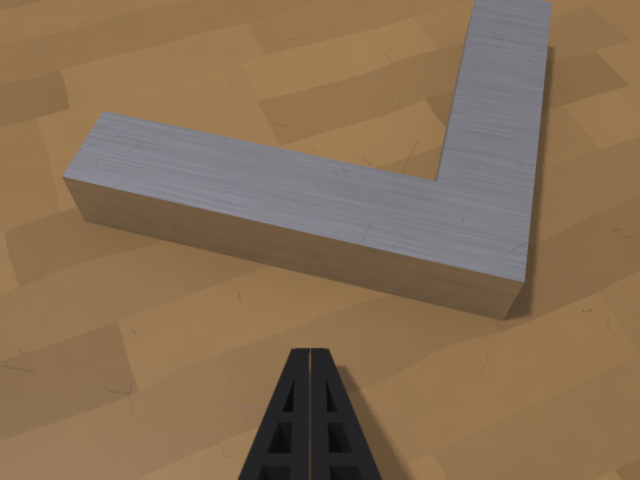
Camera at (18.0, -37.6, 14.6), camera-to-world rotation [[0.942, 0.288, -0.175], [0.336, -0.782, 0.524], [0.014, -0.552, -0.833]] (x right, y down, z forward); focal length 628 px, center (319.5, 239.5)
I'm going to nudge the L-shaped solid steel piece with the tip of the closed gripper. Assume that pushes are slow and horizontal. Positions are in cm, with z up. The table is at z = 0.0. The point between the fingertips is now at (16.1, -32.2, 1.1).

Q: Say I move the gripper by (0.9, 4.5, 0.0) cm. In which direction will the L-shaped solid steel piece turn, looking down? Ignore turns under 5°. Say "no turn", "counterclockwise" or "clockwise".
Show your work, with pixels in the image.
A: The push goes from (310, 358) to (401, 220).
In the image, it goes mostly up.
The center of mass is at (383, 165).
The push's line passes right of the center of mass.
Pushing up, right of the center of mass, turns it counterclockwise.
Answer: counterclockwise
